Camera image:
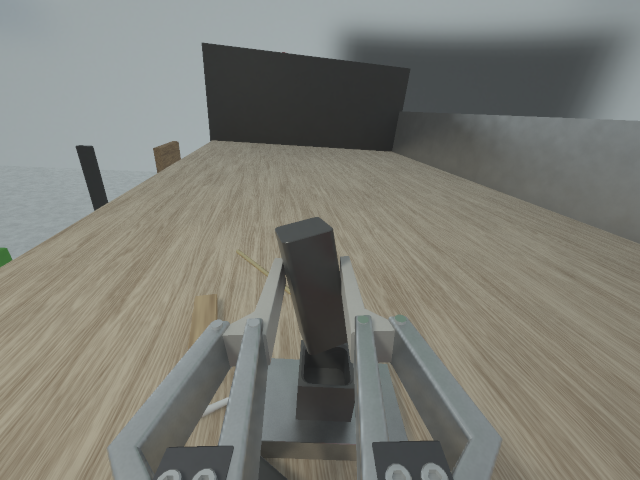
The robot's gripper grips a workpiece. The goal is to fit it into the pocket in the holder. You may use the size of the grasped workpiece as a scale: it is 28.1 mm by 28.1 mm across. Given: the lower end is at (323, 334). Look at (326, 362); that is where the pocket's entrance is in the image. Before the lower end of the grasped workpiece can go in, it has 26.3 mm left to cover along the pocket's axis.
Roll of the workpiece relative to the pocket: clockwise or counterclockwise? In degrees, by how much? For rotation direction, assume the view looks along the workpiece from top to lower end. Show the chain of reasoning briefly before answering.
Across its lower end, its midline runs from (303, 342) to (343, 327)
Matched to the pocket, that would run from (303, 337) to (344, 331)
So it's rolled about 18° counterclockwise
Final answer: counterclockwise, 18°
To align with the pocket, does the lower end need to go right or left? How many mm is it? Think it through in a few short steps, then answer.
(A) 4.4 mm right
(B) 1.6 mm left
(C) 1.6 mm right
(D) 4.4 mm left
Lower end at (323, 334), pocket at (326, 362)
Gap along the axis ≈ 26.3 mm
Pushed straight in, it lands at (320, 362)
Its miss has a component of 6.2 px left
Scale that way ≈ 1.42 px/mm
Offset = 6.2 / 1.42 = 4.4 mm
Final answer: A
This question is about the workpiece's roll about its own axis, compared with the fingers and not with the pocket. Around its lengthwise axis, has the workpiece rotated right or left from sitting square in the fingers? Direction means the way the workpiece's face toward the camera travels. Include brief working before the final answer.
Across its lower end, its midline runs from (303, 342) to (343, 327)
Square in the fingers, that would run from (303, 337) to (344, 331)
So it's rolled about 18° right
Final answer: right
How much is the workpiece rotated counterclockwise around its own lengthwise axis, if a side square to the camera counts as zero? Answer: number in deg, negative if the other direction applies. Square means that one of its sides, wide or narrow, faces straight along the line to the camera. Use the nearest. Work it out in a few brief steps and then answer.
Across its lower end, its midline runs from (303, 342) to (343, 327)
Square to the camera, that would run from (303, 339) to (344, 329)
So it's rolled about 11° counterclockwise
Final answer: 11
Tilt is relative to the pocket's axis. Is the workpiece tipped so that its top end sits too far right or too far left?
left
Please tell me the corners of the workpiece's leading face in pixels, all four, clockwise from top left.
(298, 328), (335, 315), (352, 341), (309, 357)
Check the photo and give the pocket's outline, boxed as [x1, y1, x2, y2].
[303, 343, 351, 383]
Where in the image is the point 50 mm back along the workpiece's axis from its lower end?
(310, 269)
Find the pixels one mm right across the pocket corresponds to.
1.4
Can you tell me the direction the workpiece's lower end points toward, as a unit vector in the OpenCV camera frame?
[0.16, 0.91, 0.39]
